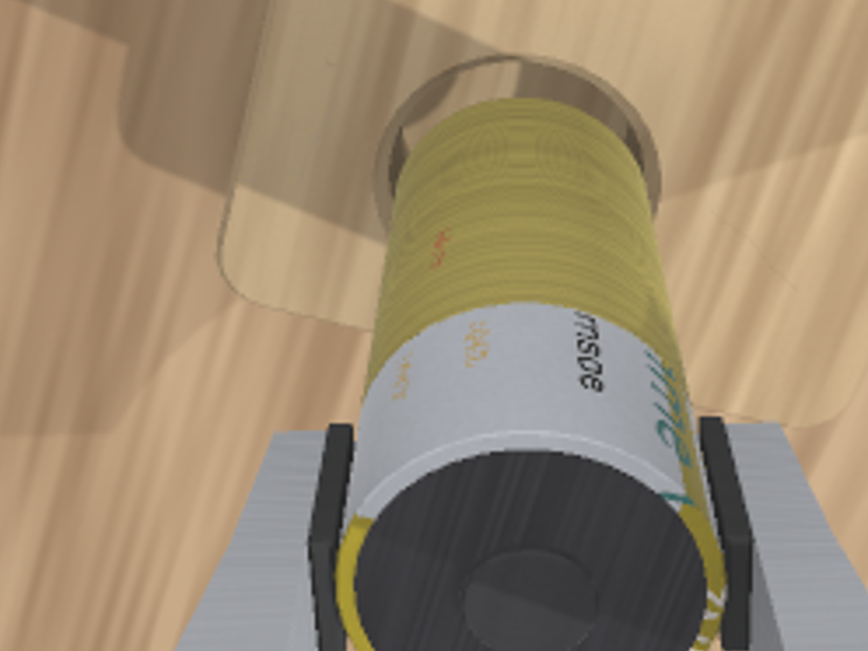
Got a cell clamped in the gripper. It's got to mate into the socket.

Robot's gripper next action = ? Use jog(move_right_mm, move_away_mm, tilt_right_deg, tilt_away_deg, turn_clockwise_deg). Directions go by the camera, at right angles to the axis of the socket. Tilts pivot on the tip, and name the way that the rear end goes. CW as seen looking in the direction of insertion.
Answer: jog(-0.4, 0.0, 0, 0, 0)
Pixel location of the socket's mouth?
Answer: (516, 185)
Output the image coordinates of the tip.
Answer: (520, 210)
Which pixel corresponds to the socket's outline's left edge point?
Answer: (388, 188)
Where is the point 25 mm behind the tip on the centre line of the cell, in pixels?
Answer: (523, 329)
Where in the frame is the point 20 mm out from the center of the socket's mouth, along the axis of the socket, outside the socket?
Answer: (519, 270)
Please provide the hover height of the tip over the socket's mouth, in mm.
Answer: 6.3
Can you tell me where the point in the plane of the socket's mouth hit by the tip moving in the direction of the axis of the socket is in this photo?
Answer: (519, 185)
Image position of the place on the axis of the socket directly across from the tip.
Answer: (517, 210)
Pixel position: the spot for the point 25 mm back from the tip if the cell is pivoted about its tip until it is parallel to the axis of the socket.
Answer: (524, 328)
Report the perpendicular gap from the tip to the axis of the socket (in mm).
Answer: 0.4
